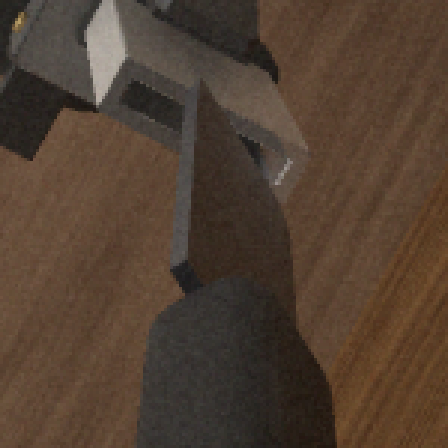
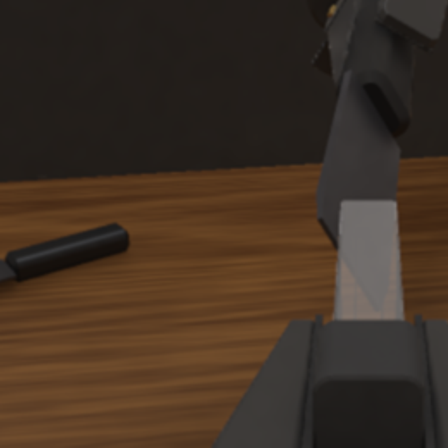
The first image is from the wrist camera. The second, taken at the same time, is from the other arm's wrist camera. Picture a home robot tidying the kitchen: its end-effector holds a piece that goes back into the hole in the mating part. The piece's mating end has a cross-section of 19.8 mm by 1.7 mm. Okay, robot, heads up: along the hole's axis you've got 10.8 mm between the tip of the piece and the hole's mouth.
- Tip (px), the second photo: [349, 265]
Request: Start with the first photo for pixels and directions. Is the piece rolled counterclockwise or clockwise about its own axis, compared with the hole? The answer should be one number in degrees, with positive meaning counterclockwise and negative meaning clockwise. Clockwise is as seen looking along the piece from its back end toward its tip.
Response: -29
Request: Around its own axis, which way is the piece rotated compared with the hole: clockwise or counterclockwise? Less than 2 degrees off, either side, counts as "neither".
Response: Clockwise
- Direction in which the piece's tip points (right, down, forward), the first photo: [-0.01, -0.21, 0.98]
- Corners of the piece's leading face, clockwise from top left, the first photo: [195, 80], [201, 76], [279, 204], [273, 207]
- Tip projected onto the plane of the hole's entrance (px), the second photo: [347, 297]
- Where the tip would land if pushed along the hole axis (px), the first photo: [227, 116]
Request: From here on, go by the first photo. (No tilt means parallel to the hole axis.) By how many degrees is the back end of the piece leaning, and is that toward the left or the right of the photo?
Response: 6°, toward the left.
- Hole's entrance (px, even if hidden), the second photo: [368, 288]
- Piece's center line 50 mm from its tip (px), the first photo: [239, 308]
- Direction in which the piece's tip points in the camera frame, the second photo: [-0.06, 0.30, -0.95]
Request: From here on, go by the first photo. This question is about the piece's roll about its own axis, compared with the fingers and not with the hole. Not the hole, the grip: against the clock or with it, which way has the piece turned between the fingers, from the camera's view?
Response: against
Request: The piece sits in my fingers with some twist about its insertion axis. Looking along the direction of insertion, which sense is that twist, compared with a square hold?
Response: Counterclockwise
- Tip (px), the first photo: [238, 142]
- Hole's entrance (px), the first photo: [205, 132]
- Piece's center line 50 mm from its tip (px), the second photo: [369, 134]
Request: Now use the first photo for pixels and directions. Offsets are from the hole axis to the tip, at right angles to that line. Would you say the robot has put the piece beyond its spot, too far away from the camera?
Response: No
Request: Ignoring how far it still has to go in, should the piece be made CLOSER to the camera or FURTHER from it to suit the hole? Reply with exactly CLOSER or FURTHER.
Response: FURTHER
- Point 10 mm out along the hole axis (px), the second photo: [368, 259]
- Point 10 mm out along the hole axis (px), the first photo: [214, 157]
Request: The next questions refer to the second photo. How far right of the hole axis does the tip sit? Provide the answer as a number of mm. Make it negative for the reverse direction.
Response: -2.9
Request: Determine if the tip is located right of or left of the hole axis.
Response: Left
